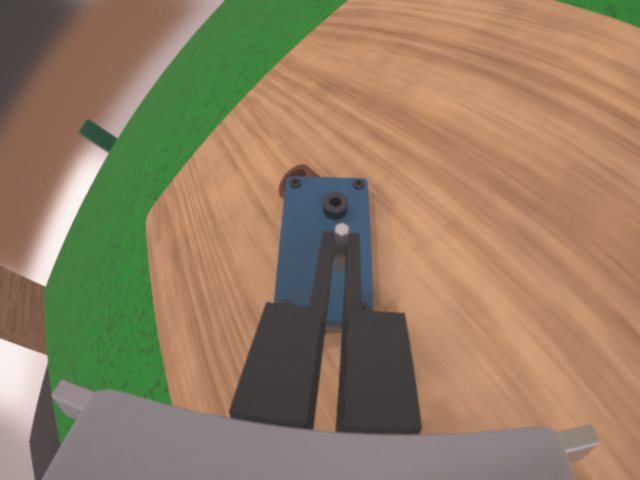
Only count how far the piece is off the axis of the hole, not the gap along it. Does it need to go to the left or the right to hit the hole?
left

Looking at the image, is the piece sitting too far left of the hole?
No

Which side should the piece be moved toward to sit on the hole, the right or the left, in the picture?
left

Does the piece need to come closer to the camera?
No.

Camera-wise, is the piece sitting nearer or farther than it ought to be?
nearer

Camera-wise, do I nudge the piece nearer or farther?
farther
